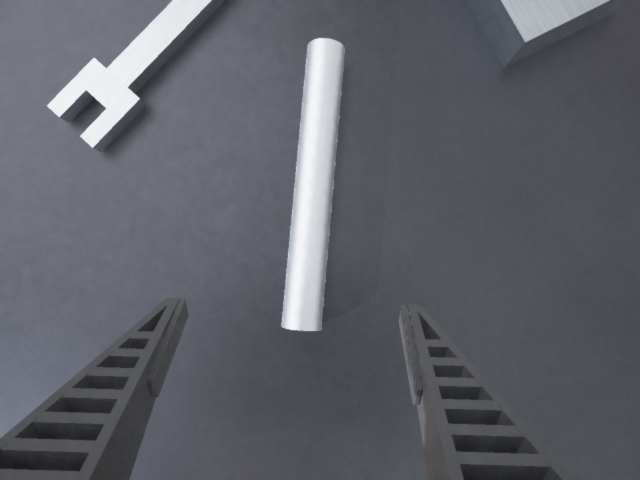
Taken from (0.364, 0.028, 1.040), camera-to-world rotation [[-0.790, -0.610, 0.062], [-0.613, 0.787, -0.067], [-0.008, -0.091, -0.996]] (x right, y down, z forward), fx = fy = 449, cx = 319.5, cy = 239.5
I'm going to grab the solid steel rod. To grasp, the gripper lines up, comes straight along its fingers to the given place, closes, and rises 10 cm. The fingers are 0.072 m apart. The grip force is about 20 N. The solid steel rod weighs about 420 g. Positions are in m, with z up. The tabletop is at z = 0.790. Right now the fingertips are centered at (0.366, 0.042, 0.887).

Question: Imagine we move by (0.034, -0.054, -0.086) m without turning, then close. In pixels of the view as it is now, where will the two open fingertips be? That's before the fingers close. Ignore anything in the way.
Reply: (249, 180) and (382, 183)

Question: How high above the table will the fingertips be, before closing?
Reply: 0.011 m

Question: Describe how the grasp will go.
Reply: It's held firmly, and lifts cleanly.
